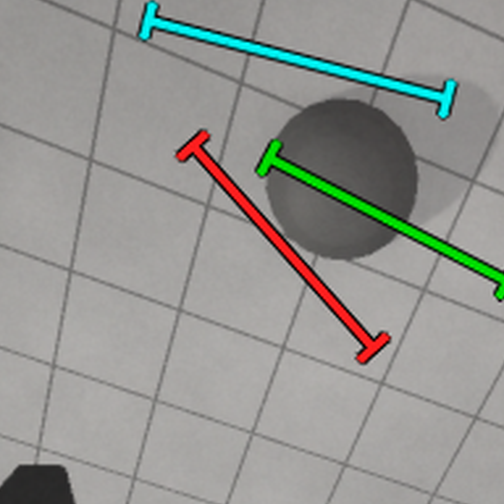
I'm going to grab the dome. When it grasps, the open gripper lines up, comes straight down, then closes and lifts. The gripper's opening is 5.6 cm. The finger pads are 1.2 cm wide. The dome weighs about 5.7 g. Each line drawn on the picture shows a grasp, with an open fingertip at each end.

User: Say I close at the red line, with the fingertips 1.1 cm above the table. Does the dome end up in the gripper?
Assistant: No.
